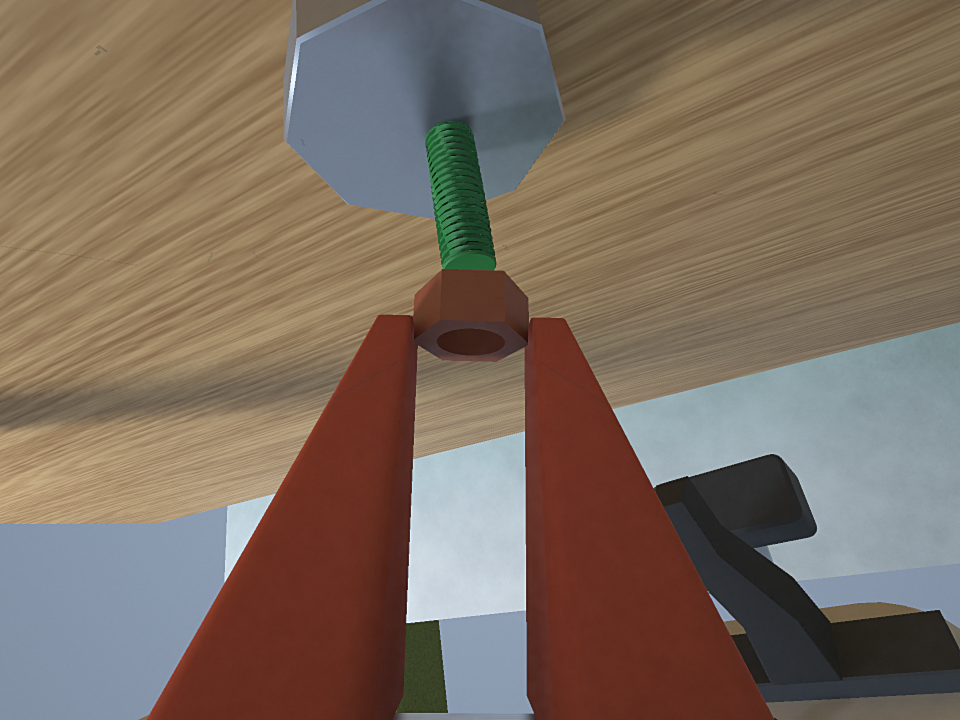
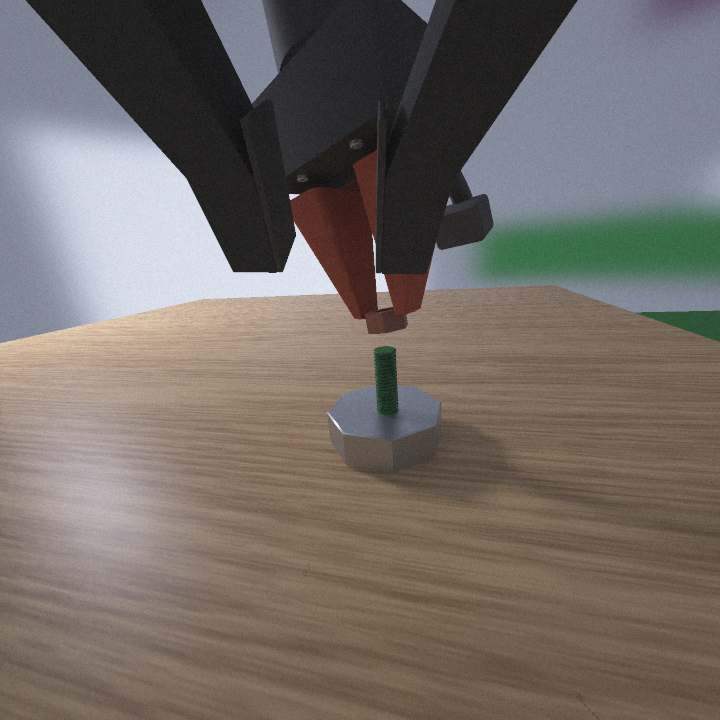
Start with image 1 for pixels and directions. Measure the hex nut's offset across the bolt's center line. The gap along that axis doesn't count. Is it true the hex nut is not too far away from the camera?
Yes
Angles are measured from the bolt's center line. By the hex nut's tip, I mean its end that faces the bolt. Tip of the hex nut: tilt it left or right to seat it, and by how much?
Left by 9°
